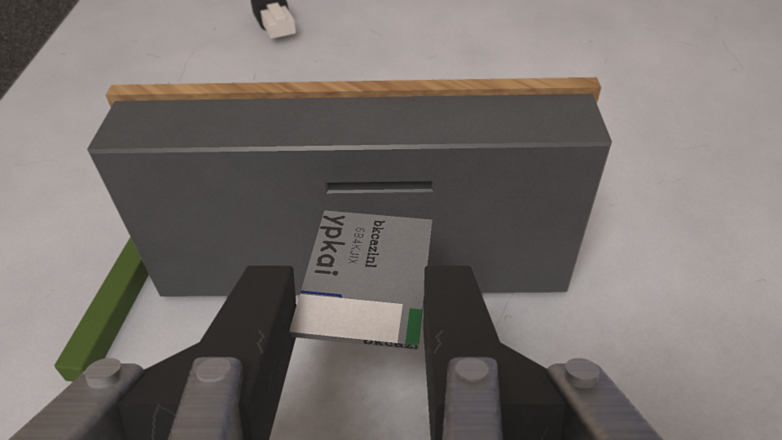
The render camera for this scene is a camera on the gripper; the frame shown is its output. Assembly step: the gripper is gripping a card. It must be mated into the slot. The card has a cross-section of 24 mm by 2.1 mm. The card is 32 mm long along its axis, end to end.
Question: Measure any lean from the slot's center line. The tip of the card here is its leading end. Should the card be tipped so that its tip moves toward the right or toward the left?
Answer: Its tip should move toward the left.
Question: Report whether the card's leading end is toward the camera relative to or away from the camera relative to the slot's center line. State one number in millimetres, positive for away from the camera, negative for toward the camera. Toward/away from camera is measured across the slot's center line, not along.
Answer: 0.1
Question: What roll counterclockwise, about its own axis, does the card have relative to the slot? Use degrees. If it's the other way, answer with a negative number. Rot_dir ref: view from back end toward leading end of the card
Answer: -1.0
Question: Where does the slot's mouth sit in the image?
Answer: (379, 187)
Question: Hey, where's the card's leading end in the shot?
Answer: (378, 217)
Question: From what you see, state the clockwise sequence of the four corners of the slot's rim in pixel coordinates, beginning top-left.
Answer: (326, 184), (432, 182), (431, 190), (328, 191)
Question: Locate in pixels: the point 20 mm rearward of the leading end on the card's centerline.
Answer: (363, 289)
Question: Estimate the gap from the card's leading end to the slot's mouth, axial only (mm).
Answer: 9.9
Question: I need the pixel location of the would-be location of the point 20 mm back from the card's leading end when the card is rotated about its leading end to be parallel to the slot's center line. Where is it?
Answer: (375, 289)
